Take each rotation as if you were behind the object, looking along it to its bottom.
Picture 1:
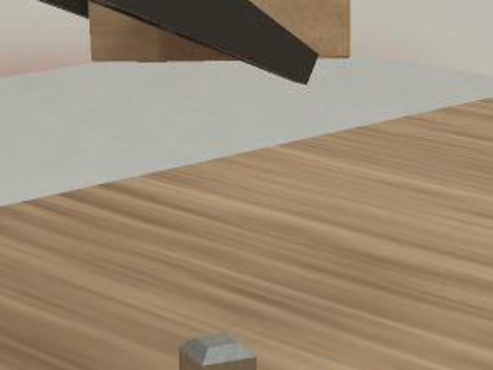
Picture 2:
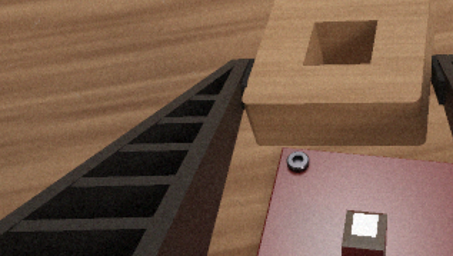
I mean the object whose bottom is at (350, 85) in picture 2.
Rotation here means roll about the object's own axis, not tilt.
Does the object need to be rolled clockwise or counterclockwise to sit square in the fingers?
counterclockwise

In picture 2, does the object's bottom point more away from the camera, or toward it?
away
